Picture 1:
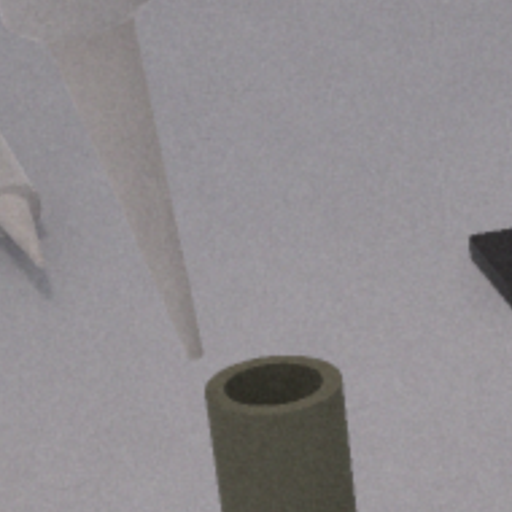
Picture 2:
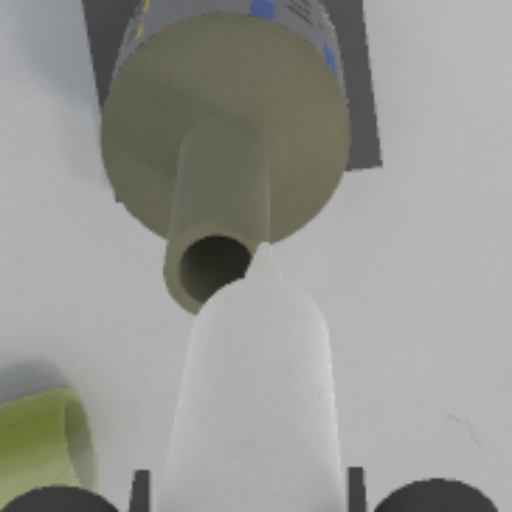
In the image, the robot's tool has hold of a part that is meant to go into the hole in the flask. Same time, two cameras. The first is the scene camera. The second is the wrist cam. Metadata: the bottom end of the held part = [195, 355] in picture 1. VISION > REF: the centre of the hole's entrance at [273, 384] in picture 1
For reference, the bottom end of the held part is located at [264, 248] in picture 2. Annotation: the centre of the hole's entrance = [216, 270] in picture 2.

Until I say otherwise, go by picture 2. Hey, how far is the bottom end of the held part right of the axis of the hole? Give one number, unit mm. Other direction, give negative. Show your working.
Tip at [264, 248], hole at [216, 270]
Gap along the axis ≈ 2.9 mm
Pushed straight in, it lands at [264, 237]
Its miss has a component of 46.7 px right
Scale that way ≈ 7.96 px/mm
Offset = 46.7 / 7.96 = 5.9 mm
So: +5.9
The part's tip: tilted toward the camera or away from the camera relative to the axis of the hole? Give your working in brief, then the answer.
If it were straight, the part would be seen about 26° from end-on
It's seen about 15° from end-on
Its tail end leans 26 - 15 = 11° toward the camera, so its tip points away from the camera
So: Away
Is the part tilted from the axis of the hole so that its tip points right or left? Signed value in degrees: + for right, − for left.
+1
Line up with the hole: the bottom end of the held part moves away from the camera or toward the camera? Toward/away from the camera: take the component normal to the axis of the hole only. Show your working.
Picture 2: tip at [264, 248], hole at [216, 270]
Picture 1: tip at [195, 355], hole at [273, 384]
Let g be the gap along the axis, d the offset away from picture 2's camera, and s the offset to the right in picture 2
s ≈ 5.9 mm
In picture 2 it looks -3.0 mm out along the axis: 0.44 g + 0.9 d - 0.03 s = -3.0
In picture 1 it looks 3.6 mm out along the axis: 0.91 g + 0.24 d + 0.34 s = 3.6
Solving: g = 3.0 mm, d = -4.6 mm
So: Away
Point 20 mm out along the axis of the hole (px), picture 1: [249, 187]
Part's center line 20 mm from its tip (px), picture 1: [136, 173]
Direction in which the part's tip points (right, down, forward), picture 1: [0.17, 0.76, 0.62]
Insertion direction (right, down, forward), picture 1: [0.05, 0.86, 0.51]
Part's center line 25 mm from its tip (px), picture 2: [261, 309]
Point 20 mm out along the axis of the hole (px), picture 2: [211, 351]
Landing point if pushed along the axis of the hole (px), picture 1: [199, 382]
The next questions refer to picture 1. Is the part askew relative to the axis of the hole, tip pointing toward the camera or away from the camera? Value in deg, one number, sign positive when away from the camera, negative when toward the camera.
+7
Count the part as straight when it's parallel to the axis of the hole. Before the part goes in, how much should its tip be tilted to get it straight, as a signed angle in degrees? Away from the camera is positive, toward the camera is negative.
-7°
